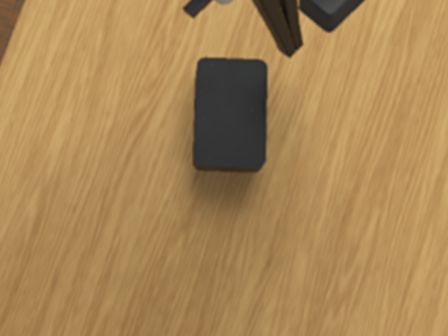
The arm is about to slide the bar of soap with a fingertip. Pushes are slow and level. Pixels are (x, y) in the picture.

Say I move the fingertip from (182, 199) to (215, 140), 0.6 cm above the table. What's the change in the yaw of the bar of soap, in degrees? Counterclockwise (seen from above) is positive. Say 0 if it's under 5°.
0
